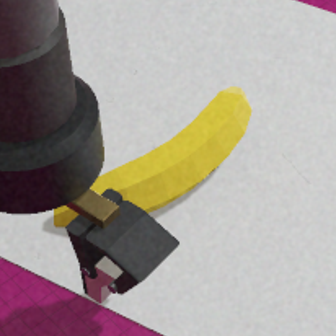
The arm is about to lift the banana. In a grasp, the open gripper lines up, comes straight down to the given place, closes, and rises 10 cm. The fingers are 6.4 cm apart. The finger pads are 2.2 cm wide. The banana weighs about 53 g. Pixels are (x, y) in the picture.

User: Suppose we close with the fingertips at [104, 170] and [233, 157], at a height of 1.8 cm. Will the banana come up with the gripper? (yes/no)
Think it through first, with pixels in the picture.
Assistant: Way in: a finger hits the banana at [103, 175].
Answer: no
